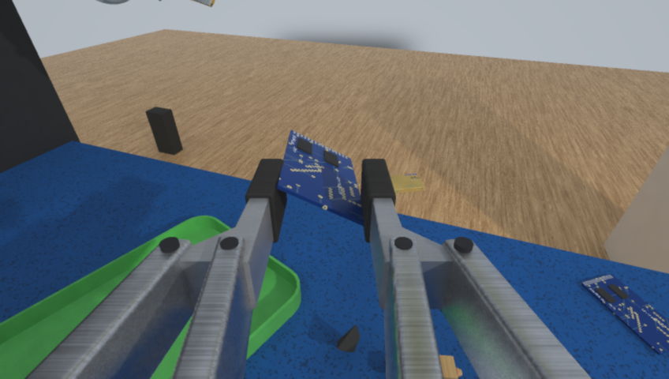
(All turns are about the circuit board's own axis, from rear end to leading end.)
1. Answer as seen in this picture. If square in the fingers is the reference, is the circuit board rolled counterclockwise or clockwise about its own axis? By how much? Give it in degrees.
Clockwise, 28°
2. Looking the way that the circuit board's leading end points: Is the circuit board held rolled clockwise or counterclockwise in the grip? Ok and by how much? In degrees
Clockwise, 28°
